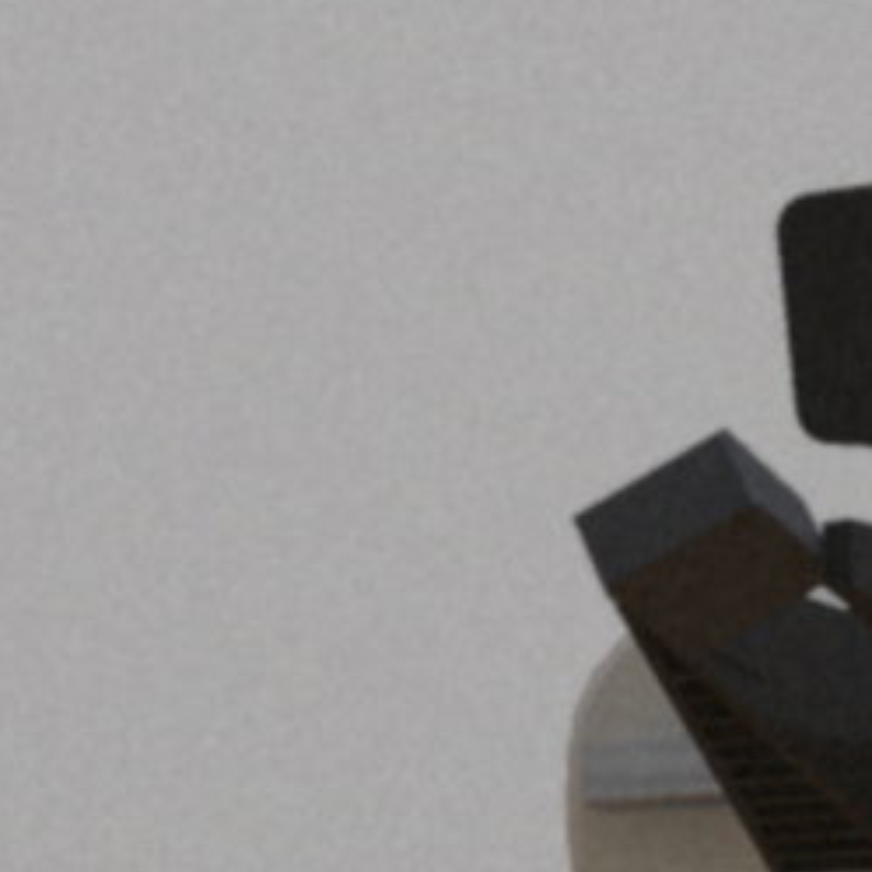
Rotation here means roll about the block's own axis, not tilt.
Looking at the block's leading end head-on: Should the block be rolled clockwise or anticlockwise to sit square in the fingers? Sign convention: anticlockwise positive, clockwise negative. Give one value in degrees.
-25
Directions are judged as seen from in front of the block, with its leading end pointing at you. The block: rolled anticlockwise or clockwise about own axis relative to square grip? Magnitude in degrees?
Anticlockwise, 25°
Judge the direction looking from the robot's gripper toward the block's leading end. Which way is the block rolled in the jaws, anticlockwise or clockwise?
Clockwise
